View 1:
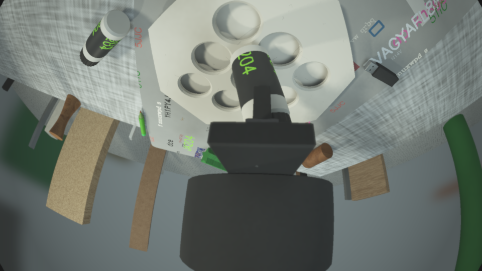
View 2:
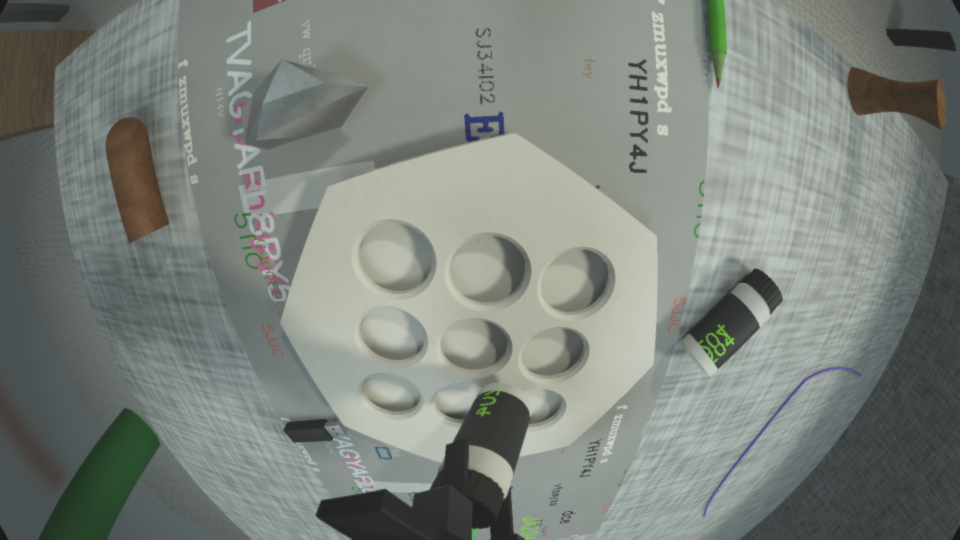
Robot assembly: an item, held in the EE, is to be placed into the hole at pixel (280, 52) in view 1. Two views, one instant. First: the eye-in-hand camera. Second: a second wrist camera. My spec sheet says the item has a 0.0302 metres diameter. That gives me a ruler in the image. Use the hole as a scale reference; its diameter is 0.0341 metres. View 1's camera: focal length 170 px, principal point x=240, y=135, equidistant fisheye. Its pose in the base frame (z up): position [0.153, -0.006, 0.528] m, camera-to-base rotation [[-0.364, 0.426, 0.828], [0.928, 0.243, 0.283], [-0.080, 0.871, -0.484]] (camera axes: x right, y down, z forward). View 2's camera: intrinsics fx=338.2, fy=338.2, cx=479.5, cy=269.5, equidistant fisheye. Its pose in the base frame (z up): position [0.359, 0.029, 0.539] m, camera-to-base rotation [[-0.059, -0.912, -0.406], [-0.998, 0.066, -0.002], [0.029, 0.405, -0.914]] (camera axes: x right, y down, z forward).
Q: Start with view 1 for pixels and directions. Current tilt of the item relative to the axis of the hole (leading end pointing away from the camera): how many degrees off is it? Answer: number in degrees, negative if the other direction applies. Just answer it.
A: -14
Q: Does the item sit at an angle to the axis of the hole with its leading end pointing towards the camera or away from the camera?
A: towards
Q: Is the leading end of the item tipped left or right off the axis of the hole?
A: left
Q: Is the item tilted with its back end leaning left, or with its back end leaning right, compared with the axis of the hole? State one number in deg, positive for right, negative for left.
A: +14
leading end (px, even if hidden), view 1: x=248, y=57
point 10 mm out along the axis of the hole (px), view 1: x=281, y=58
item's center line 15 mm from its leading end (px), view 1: x=253, y=71
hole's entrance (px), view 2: x=463, y=407
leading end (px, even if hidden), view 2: x=504, y=402
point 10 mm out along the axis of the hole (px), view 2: x=463, y=420
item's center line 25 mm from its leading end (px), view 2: x=491, y=436
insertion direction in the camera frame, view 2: [-0.03, -0.41, 0.91]
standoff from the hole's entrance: 9.0 mm
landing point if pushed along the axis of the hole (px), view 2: x=503, y=391
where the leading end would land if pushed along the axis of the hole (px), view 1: x=249, y=51
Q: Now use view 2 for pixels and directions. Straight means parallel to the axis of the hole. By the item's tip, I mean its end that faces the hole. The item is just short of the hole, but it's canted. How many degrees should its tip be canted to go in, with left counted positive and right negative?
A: +19°
